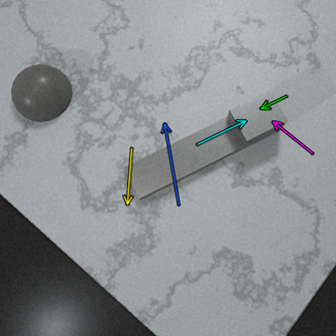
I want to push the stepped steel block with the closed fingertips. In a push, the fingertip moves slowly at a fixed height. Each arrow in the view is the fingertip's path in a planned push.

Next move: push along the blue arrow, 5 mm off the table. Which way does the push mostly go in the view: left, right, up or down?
up

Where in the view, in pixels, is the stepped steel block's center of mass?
[222, 138]

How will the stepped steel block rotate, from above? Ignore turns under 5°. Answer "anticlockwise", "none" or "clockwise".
clockwise
